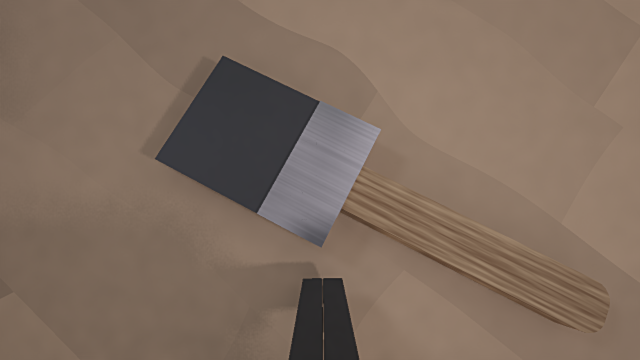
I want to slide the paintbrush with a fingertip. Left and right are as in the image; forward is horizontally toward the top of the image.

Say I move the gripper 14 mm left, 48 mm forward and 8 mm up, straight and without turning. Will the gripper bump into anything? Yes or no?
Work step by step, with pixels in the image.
Path of the gripper's tip: (322, 294) to (283, 157)
Height above the table: 7 mm to 15 mm
After 12 mm, a finger hits the paintbrush at (321, 246).
Answer: Yes
